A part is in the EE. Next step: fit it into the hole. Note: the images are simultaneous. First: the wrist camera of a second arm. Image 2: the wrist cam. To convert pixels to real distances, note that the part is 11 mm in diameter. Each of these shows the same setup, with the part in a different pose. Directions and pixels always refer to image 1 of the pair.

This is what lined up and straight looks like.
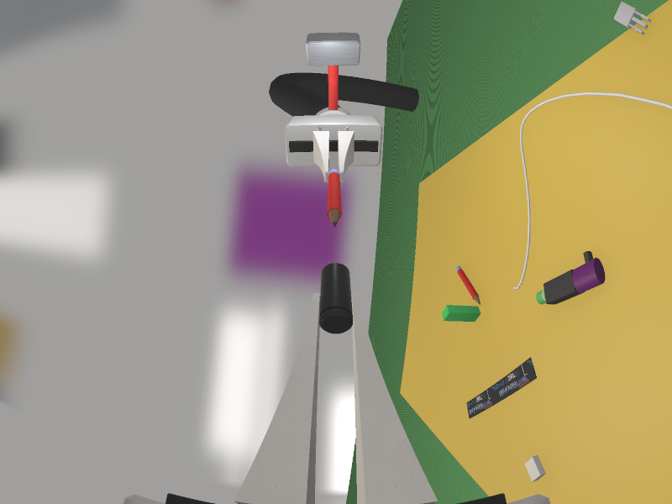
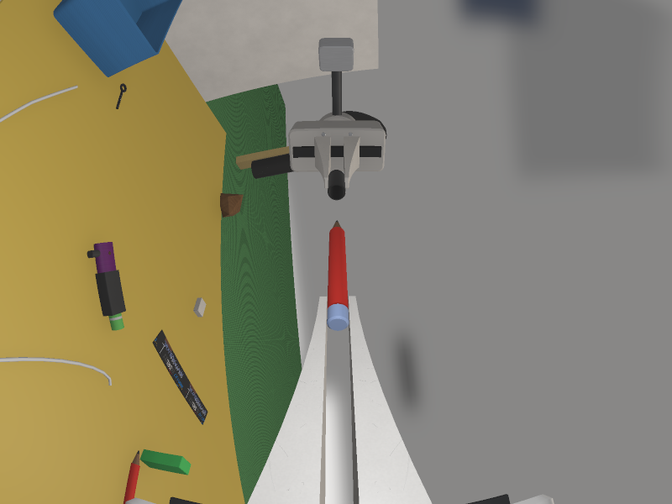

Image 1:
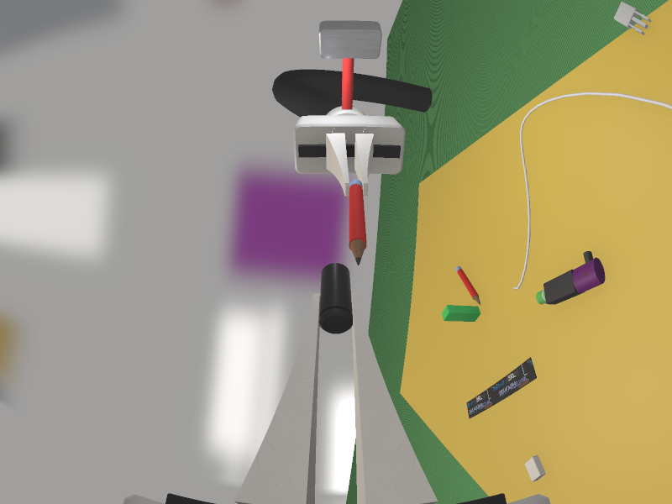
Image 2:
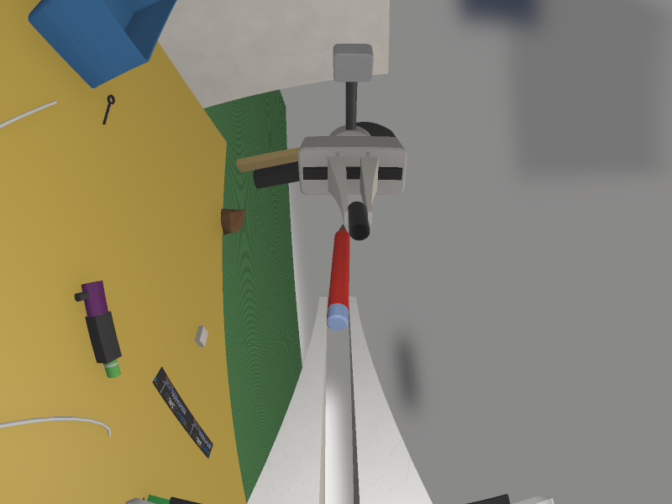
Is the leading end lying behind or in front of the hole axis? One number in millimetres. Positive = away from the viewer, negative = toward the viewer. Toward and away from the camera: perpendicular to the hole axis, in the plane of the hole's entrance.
-6

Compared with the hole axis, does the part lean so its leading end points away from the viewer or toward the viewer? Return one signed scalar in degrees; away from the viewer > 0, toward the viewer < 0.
+2

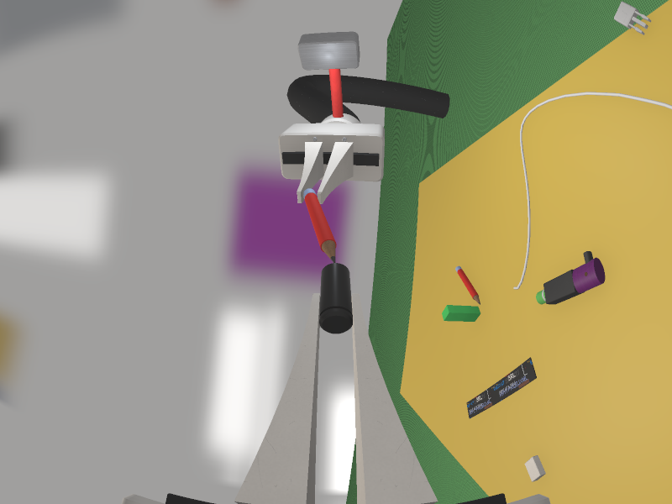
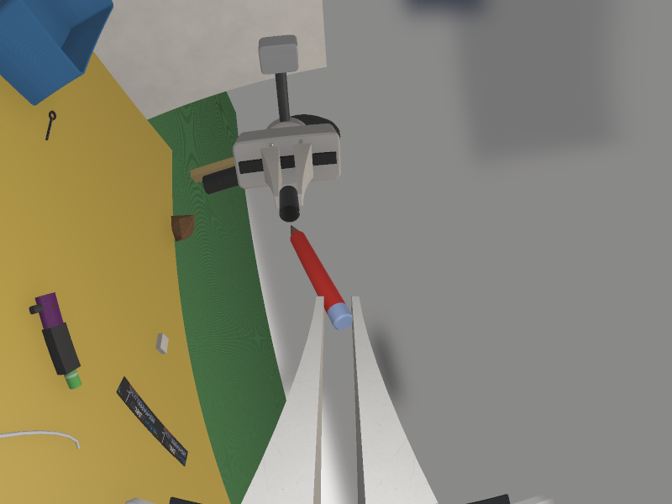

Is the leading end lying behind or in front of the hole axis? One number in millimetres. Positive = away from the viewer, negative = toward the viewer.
+3

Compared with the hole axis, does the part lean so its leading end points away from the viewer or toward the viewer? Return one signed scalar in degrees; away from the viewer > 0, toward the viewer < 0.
0
